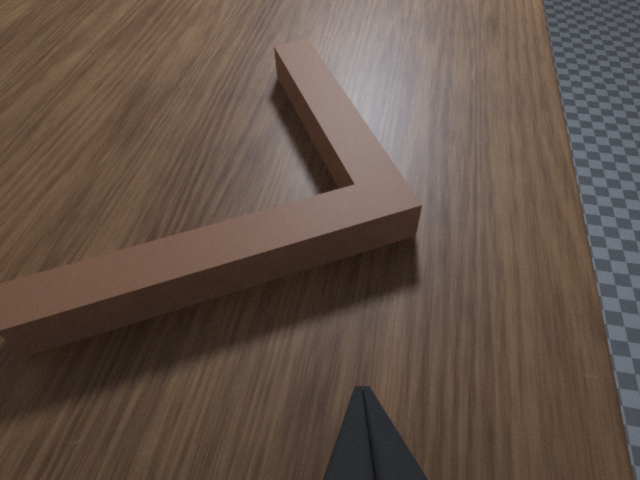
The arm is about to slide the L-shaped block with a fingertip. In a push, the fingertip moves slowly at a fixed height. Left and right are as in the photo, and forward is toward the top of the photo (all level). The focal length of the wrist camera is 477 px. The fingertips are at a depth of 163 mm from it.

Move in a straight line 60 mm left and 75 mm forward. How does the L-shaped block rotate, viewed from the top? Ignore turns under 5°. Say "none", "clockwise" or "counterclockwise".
clockwise

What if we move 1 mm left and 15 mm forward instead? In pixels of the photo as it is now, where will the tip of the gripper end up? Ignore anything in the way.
(355, 351)

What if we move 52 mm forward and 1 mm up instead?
(355, 265)
